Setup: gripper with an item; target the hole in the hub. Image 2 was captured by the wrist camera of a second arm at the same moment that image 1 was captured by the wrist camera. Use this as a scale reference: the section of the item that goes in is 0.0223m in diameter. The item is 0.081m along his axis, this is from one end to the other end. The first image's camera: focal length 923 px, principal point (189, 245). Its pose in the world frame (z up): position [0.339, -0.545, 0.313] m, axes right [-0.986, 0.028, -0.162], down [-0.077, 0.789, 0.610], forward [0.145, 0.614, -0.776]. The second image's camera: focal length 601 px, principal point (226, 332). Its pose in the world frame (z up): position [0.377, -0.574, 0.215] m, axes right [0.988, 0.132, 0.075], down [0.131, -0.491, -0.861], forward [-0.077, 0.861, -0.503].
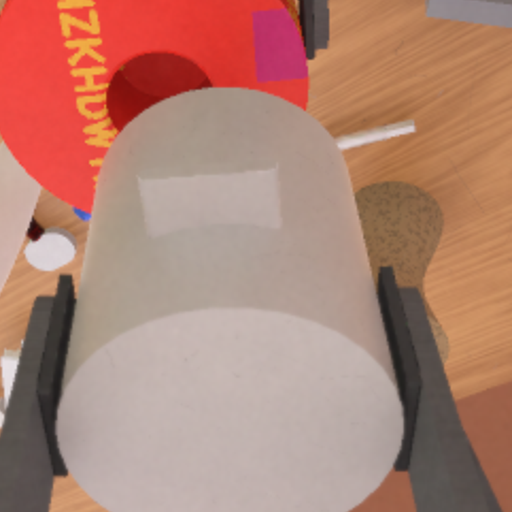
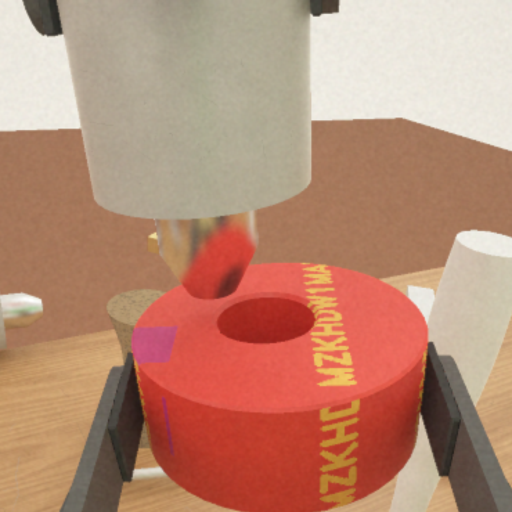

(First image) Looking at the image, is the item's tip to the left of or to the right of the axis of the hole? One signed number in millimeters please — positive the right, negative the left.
12.5
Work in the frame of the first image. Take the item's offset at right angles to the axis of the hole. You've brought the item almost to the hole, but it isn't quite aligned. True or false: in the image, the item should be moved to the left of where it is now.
True
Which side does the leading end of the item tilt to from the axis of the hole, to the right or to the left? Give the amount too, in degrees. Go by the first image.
0 degrees
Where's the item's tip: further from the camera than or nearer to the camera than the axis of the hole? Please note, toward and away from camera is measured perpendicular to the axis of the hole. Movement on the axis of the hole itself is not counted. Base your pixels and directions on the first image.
Further
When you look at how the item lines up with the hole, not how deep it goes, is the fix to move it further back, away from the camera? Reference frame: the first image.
No
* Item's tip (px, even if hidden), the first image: (221, 131)
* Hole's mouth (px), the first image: (160, 105)
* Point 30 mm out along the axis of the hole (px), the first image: (154, 186)
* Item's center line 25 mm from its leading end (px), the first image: (223, 201)
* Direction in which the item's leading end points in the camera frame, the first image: [0.01, -0.60, 0.80]
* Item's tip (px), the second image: (212, 287)
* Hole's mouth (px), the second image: (265, 315)
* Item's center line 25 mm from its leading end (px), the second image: (202, 181)
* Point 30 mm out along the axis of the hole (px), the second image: (259, 187)
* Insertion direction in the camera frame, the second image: [0.07, 0.86, 0.50]
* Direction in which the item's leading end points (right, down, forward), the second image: [0.07, 0.86, 0.50]
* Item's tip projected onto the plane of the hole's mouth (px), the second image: (214, 309)
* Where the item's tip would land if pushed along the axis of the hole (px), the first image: (220, 117)
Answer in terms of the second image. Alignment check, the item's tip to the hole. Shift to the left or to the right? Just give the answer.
Right
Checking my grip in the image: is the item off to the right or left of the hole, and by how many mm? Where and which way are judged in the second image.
Left, 11.8 mm
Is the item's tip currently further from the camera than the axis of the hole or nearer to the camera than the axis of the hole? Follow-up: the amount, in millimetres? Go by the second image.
4.9 mm further
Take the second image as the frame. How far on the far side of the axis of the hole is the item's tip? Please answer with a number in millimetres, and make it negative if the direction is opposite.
4.9
